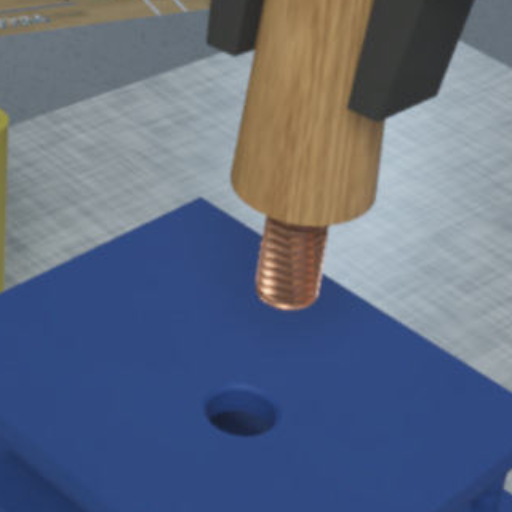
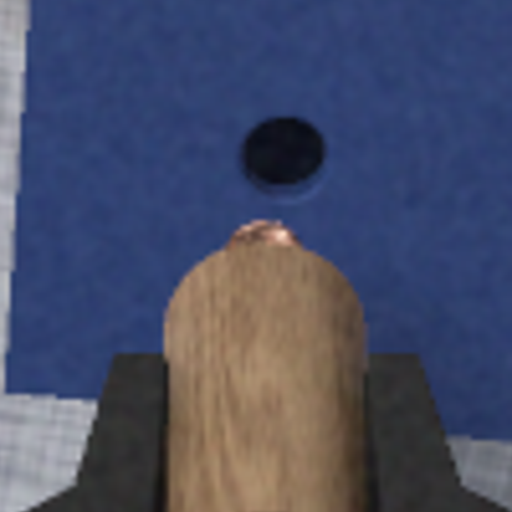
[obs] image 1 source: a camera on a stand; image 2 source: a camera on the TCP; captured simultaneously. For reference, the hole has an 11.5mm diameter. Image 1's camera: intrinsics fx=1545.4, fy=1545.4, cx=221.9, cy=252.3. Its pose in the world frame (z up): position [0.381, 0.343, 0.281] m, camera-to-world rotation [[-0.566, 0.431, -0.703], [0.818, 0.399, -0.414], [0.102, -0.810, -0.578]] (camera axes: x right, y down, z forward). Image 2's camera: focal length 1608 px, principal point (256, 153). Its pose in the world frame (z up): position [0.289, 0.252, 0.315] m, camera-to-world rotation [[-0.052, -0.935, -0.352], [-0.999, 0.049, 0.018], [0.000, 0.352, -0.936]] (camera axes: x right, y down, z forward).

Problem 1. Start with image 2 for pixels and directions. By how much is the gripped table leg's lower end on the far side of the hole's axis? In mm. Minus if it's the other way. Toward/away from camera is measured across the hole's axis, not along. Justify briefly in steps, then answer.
Image 2: tip at (264, 257), hole at (284, 160)
Image 1: tip at (286, 292), hole at (241, 409)
Let g be the gap along the axis, d the offset away from image 2's camera, and s the offset to the right in image 2
s ≈ -2.9 mm
In image 2 it looks 11.5 mm out along the axis: 0.36 g + 0.93 d + 0.02 s = 11.5
In image 1 it looks 18.8 mm out along the axis: 0.76 g + 0.57 d + 0.33 s = 18.8
Solving: g = 23.5 mm, d = 3.3 mm
Answer: 3.3
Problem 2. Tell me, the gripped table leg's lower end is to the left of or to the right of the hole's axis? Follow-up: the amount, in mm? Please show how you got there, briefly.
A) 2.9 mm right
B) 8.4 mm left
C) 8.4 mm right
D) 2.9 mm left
Tip at (264, 257), hole at (284, 160)
Gap along the axis ≈ 23.6 mm
Pushed straight in, it lands at (263, 184)
Its miss has a component of 21.9 px left
Scale that way ≈ 7.51 px/mm
Offset = 21.9 / 7.51 = 2.9 mm
Answer: D
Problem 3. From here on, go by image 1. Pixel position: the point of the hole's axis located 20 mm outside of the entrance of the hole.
(255, 312)
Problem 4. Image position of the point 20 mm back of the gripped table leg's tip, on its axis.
(303, 184)
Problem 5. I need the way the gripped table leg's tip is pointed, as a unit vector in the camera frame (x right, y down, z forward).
[-0.10, 0.81, 0.58]
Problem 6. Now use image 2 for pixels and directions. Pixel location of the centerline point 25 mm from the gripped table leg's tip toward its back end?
(265, 355)
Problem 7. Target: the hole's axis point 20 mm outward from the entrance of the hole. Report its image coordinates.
(287, 218)
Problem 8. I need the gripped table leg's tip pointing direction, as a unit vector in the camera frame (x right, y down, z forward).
[0.00, -0.35, 0.94]
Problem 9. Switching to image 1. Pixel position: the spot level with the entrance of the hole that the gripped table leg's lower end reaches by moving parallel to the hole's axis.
(268, 407)
